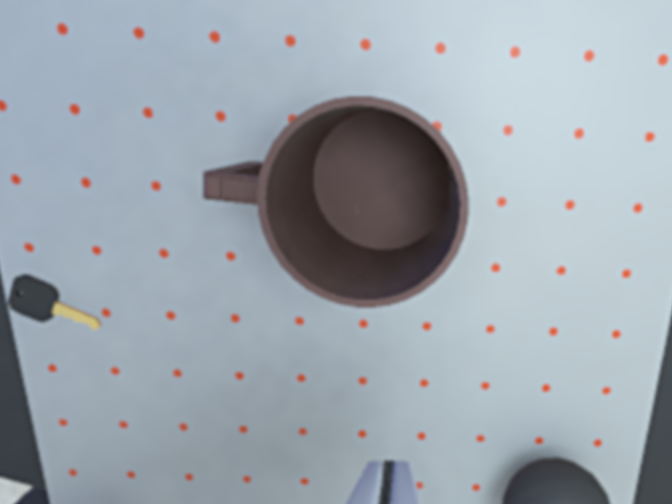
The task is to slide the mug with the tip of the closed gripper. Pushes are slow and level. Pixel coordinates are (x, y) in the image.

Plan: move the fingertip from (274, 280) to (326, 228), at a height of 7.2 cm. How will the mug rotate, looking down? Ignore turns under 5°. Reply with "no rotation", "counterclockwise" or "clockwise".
no rotation
